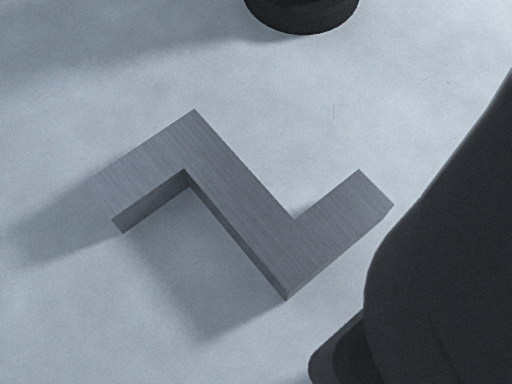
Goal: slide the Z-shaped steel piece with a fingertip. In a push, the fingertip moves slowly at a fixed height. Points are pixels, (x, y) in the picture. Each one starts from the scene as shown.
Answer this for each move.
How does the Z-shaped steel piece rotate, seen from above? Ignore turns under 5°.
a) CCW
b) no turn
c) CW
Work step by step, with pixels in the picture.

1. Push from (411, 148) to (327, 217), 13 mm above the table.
Center of mass: (238, 202)
Looking along the push, its line passes 39 mm left of the center of mass.
Pushing on the left turns it clockwise.
Answer: c

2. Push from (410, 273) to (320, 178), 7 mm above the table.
Center of mass: (238, 202)
Looking along the push, its line passes 49 mm right of the center of mass.
Pushing on the right turns it counterclockwise.
Answer: a

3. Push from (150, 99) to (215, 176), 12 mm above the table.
Center of mass: (238, 202)
The line of the push goes through the center of mass.
That leaves almost no lever to turn it.
Answer: b
